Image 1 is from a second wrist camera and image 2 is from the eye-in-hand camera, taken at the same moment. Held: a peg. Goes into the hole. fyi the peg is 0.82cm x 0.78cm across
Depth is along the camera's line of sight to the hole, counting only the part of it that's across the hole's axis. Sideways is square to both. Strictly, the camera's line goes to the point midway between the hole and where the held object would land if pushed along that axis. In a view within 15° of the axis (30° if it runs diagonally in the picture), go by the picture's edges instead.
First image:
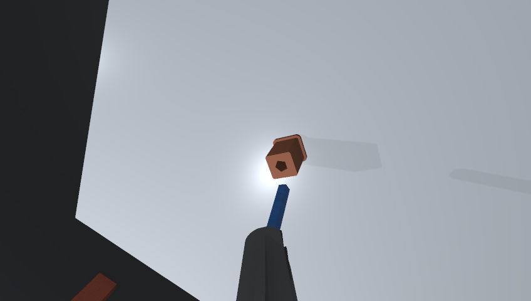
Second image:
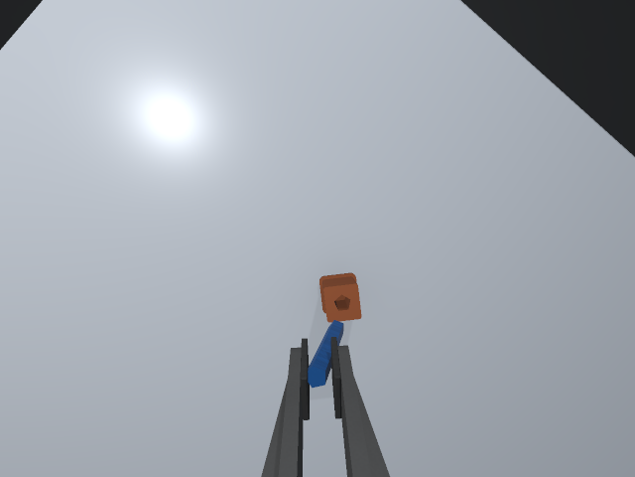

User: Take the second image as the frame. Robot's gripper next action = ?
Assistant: Tilt the peg's back end 11° right, pivoting on its tip. Turn it 11° clockwise, as seen from its back end. Shift the peg 4.8 mm right and 7.3 mm up in the image. Then guide it straight in.
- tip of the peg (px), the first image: [283, 188]
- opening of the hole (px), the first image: [281, 166]
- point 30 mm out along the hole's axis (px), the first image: [269, 186]
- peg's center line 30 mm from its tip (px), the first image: [274, 222]
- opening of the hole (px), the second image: [342, 303]
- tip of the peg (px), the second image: [336, 327]
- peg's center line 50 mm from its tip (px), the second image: [320, 365]
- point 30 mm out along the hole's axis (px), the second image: [347, 316]
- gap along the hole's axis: 24.7 mm
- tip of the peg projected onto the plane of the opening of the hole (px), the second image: [334, 315]
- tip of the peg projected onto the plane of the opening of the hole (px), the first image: [291, 171]
